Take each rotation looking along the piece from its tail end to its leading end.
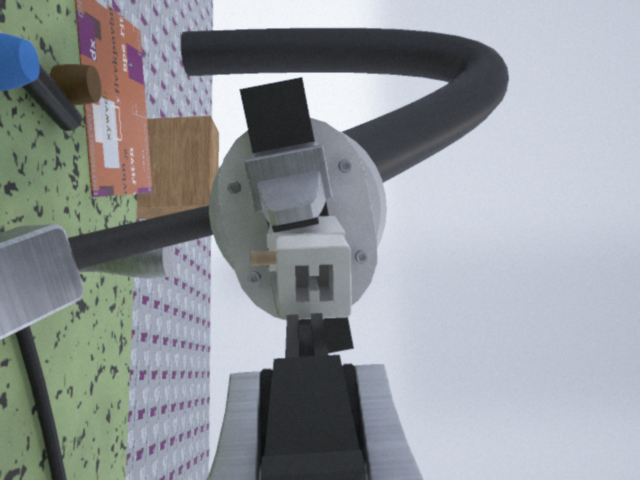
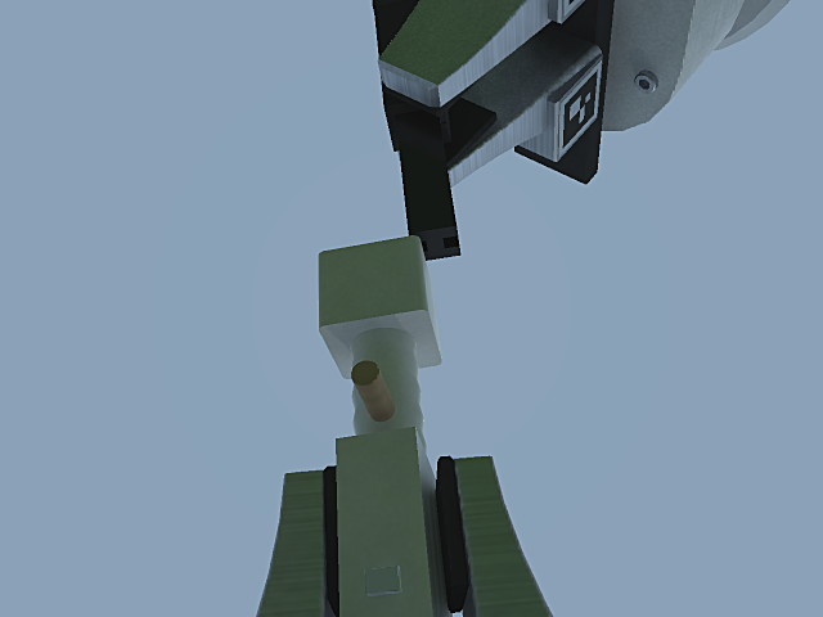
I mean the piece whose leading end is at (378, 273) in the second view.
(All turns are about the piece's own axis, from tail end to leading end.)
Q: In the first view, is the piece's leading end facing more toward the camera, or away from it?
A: Toward
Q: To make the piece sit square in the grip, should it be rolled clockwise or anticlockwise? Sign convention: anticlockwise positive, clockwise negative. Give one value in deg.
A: -10
